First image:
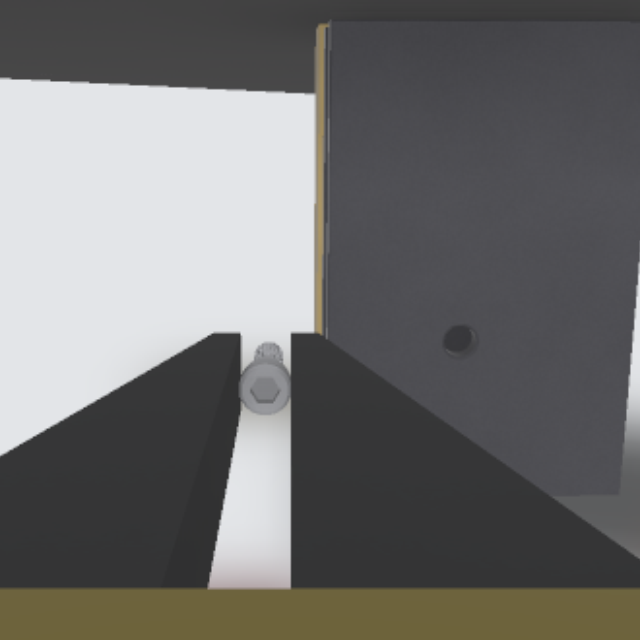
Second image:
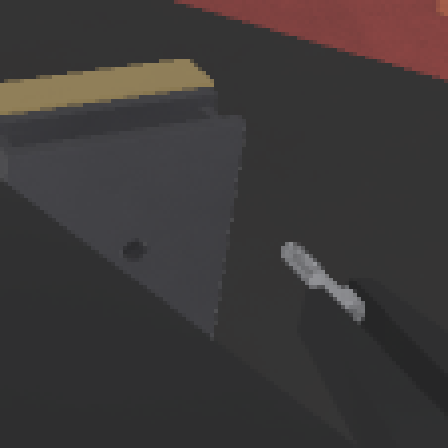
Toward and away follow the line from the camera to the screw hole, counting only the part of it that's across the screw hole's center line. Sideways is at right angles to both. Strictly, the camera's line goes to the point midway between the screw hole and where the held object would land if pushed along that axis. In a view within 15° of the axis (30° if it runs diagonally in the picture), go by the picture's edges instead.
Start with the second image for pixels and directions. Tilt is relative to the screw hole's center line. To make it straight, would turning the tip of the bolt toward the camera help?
No

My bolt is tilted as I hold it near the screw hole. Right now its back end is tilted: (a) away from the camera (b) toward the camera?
a

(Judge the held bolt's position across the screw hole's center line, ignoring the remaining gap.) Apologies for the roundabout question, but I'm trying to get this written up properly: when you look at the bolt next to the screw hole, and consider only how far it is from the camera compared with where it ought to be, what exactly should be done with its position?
Move it closer to the camera

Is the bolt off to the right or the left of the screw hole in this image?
The right

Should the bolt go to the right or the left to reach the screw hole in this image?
The left
